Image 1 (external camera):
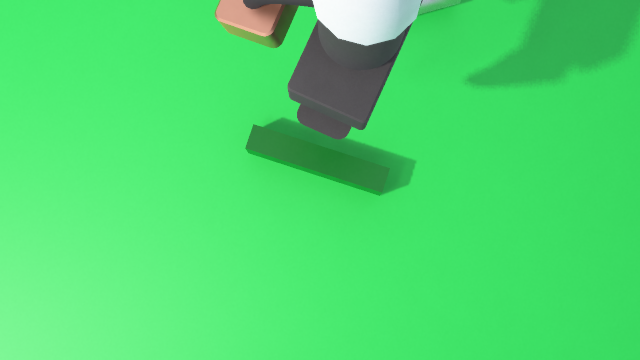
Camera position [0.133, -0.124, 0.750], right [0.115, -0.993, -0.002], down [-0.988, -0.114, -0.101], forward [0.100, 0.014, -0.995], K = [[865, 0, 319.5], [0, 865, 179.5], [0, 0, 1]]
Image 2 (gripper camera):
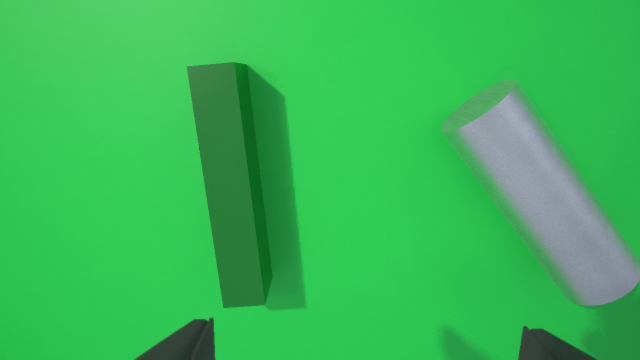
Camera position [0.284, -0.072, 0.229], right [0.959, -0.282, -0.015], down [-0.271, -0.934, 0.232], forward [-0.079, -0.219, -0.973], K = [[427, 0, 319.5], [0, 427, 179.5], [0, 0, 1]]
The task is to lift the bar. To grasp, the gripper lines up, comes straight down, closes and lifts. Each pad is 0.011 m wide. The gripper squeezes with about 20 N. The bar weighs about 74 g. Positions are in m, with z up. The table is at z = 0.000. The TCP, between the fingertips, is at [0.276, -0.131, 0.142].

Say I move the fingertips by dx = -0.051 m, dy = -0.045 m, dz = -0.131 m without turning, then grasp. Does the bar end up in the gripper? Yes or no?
No
